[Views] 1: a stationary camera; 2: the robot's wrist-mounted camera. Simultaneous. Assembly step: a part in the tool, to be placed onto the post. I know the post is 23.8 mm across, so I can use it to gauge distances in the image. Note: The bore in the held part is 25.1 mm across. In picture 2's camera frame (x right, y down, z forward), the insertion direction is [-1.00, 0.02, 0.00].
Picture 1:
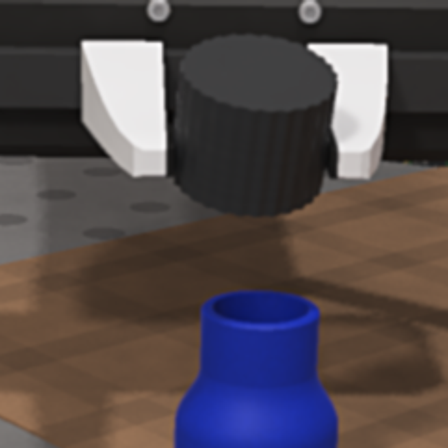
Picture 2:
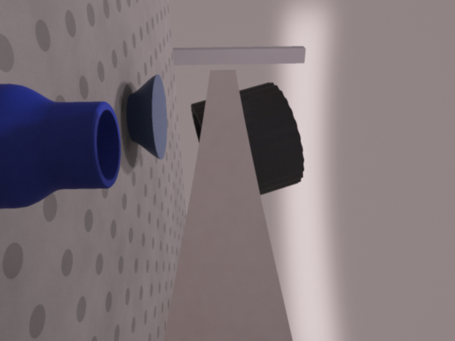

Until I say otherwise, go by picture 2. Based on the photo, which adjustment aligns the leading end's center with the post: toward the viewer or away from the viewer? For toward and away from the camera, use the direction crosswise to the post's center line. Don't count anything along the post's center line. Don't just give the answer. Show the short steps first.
Picture 2: leading end at [206, 156], post at [109, 145]
Picture 1: leading end at [246, 176], post at [260, 307]
Let g be the gap along the axis, d the offset away from picture 2's camera, and s the offset downward in picture 2
s ≈ 3.4 mm
In picture 2 it looks 25.8 mm out along the axis: 0.95 g + 0.3 d - 0.01 s = 25.8
In picture 1 it looks -3.7 mm across the axis (right is positive): -0.74 d - 0.67 s = -3.7
Solving: g = 26.6 mm, d = 1.9 mm
So: toward
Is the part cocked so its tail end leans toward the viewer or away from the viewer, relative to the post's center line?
away
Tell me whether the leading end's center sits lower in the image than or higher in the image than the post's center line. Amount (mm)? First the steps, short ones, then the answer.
Leading end at [206, 156], post at [109, 145]
Gap along the axis ≈ 26.5 mm
Pushed straight on, it lands at [111, 157]
Its miss has a component of 12.3 px toward the bottom of the picture
Scale that way ≈ 3.62 px/mm
Offset = 12.3 / 3.62 = 3.4 mm
So: lower, 3.4 mm
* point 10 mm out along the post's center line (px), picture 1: [262, 259]
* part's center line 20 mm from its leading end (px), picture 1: [258, 84]
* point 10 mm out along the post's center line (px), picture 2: [145, 144]
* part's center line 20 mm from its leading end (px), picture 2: [273, 136]
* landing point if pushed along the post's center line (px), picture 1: [242, 305]
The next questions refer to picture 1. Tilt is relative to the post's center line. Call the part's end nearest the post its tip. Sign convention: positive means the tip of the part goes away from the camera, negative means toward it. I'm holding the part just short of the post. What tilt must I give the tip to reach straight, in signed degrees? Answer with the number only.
-17
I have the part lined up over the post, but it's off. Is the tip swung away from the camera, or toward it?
Away from the camera.
